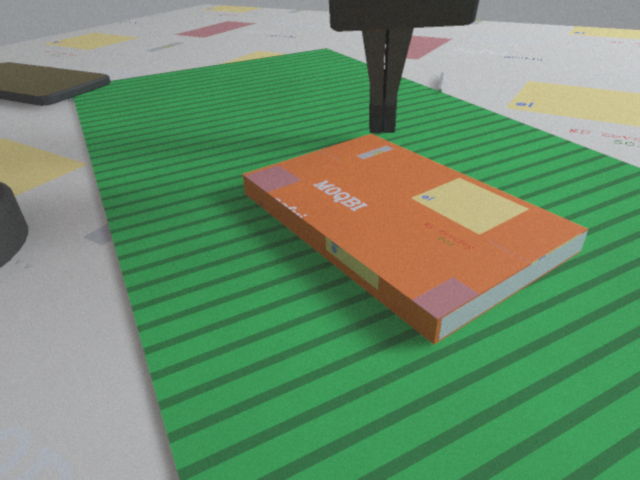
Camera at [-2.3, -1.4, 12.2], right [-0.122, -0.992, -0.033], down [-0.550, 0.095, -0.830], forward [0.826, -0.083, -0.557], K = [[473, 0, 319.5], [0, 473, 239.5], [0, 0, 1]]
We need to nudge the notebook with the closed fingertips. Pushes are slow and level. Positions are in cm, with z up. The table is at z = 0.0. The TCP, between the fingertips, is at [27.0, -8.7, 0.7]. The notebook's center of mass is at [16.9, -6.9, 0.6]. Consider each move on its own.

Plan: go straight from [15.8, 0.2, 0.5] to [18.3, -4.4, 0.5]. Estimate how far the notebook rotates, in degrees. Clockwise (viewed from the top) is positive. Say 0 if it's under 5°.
19

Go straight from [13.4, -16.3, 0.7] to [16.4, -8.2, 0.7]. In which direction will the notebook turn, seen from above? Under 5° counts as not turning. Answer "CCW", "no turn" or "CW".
CW

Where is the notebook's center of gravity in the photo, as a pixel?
[393, 209]

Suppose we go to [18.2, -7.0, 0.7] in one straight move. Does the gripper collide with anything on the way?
Yes

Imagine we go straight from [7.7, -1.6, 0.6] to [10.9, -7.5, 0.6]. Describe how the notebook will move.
It slides, and turns counterclockwise by about 15° (seen from above).

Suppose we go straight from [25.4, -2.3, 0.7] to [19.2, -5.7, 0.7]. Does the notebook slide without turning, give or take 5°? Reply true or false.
true
